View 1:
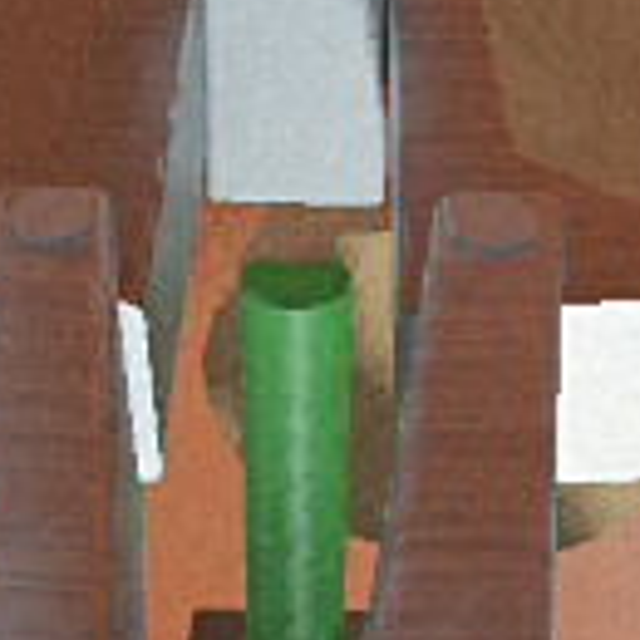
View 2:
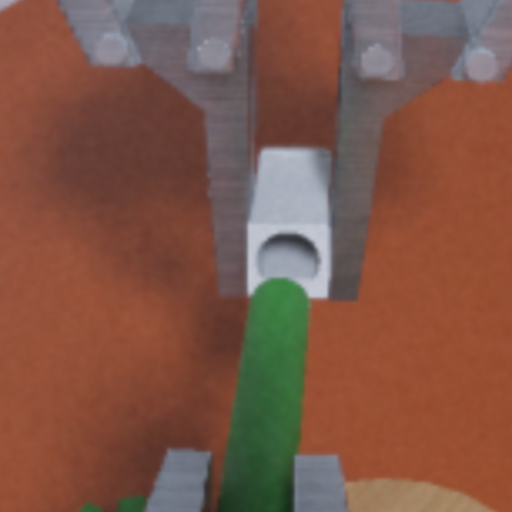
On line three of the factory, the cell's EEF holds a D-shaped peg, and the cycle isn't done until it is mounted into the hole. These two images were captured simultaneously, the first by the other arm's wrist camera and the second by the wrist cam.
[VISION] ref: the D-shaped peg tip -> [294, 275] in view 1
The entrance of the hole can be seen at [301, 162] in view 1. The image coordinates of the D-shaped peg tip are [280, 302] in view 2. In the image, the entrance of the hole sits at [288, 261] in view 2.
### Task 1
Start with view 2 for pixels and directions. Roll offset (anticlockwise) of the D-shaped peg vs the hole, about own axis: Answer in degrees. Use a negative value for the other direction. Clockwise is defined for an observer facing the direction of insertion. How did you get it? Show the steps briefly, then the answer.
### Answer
Across its tip, its midline runs from [250, 301] to [310, 304]
Matched to the hole, that would run from [250, 301] to [310, 303]
So it's rolled about 1° clockwise
Answer: -1
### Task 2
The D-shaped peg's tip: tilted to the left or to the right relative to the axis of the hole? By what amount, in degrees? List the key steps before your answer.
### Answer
Tip at [280, 302]
30 mm back along its center line: [266, 422]
If it were straight, that would be at [269, 414]
The difference has a component of 3.1 px to the left
At about 7.98 px/mm, that's 3.1 / 7.98 = 0.4 mm
Its tail end leans asin(0.4 / 30) = 1° that way, so its tip points to the right
Answer: 1° right
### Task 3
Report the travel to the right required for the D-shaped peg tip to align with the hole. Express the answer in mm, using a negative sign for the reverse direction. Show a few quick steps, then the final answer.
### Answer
Tip at [280, 302], hole at [288, 261]
Gap along the axis ≈ 11.2 mm
Pushed straight in, it lands at [283, 269]
Its miss has a component of 3.7 px to the left
Scale that way ≈ 6.38 px/mm
Offset = 3.7 / 6.38 = 0.6 mm
Answer: 0.6
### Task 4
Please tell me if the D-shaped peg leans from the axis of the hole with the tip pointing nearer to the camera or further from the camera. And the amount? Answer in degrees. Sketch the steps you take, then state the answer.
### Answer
If it were straight, the D-shaped peg would be seen about 28° from end-on
It's seen about 30° from end-on
Its tail end leans 30 - 28 = 2° further from the camera, so its tip points nearer to the camera
Answer: 2° nearer
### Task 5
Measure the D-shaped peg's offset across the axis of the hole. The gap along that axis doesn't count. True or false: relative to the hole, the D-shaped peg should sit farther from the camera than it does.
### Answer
False
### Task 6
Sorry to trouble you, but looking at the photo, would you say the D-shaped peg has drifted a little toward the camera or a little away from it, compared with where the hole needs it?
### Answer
away
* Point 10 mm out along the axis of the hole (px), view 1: [302, 272]
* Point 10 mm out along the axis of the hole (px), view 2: [285, 290]
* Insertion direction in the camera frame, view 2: [-0.01, -0.44, 0.90]
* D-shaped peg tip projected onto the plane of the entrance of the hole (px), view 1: [293, 153]
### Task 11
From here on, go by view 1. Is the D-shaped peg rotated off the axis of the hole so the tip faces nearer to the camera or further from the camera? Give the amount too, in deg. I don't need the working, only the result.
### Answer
2° nearer
